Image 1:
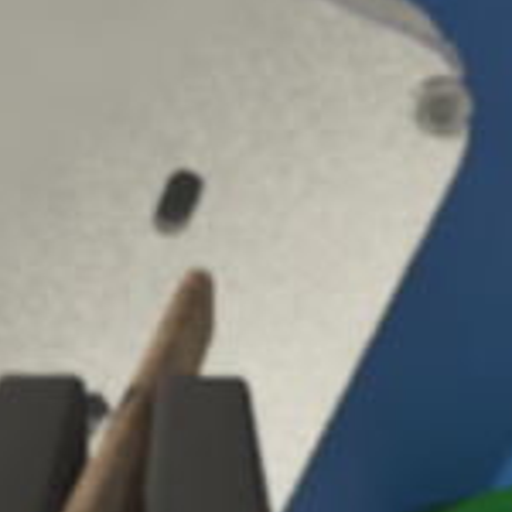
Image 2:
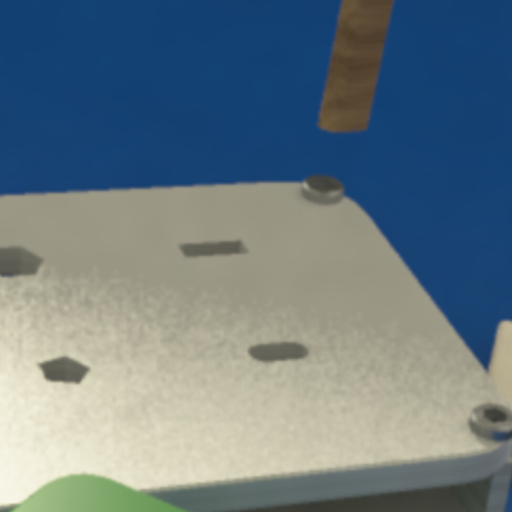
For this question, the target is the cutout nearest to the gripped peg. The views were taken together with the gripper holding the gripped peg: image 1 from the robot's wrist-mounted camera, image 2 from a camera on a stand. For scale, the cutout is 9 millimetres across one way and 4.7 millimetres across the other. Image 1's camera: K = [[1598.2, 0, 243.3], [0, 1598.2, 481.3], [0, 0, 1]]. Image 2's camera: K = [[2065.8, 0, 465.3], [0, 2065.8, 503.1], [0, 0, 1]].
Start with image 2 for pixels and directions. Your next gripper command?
Swing the gripped peg's back end 3.2° left and 9.4° towards the camera, pivoting on its leading end. Turn it 22.9° clockwise, as seen from its back end. Move the gripped peg 4 mm left and 1 mm away from the camera. Then guide it straight in.
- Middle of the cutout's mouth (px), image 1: x=178, y=203
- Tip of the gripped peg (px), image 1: x=197, y=306
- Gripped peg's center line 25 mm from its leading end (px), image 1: x=166, y=380
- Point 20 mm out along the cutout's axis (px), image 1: x=169, y=267
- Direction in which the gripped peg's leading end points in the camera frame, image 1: [0.08, -0.35, 0.93]
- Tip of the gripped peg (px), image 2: x=342, y=126
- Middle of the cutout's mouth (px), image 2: x=278, y=351
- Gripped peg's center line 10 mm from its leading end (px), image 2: x=357, y=53
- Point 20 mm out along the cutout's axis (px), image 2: x=294, y=228
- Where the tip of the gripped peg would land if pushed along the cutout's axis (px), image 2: x=309, y=358
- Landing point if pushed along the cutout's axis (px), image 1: x=208, y=183
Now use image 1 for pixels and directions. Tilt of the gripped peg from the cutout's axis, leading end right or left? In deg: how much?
5.1° right
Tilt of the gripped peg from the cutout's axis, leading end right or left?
Right
